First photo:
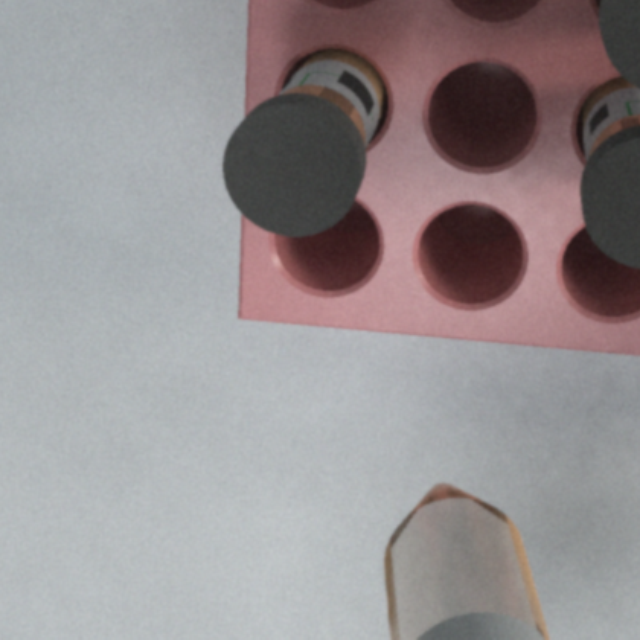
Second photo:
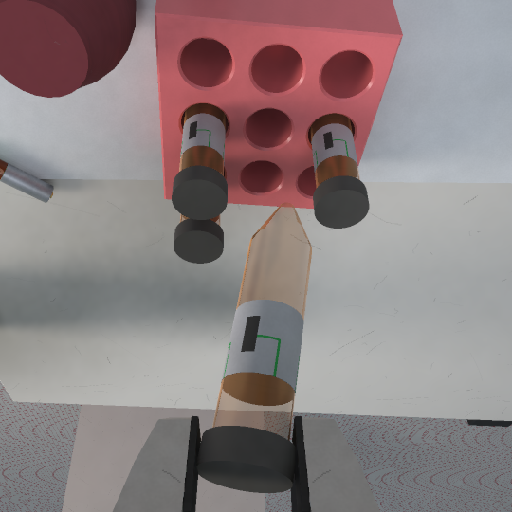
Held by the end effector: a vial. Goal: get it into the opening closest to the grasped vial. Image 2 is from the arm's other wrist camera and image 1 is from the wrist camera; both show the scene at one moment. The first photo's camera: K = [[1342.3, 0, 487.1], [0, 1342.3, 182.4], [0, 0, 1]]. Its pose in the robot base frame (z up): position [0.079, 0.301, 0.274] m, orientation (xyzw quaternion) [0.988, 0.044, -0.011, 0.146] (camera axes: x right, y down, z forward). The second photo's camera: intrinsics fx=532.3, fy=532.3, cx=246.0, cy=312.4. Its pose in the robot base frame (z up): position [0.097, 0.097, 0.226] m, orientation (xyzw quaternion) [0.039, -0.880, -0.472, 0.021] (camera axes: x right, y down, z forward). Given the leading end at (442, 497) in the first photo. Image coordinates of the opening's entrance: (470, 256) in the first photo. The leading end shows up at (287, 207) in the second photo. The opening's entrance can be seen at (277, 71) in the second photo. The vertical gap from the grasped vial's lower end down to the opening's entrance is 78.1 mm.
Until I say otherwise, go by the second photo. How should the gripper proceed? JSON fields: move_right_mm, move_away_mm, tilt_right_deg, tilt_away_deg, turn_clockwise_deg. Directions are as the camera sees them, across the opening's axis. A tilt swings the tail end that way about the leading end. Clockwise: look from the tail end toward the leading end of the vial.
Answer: {"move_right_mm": -0.7, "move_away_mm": 5.8, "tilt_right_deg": 9, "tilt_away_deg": 1, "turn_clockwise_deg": 0}
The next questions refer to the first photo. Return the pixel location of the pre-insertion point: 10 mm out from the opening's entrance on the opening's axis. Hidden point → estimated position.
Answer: (467, 275)
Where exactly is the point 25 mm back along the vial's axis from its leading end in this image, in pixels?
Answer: (462, 605)
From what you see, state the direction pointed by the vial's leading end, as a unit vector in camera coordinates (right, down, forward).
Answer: [-0.12, -0.28, 0.95]
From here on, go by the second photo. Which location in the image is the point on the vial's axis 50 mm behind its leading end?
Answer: (263, 356)
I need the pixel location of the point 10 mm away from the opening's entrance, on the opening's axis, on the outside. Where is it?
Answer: (278, 86)
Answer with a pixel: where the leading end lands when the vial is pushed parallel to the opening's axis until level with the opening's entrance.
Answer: (278, 56)
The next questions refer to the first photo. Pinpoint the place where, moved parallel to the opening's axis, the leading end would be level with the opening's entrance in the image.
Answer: (470, 285)
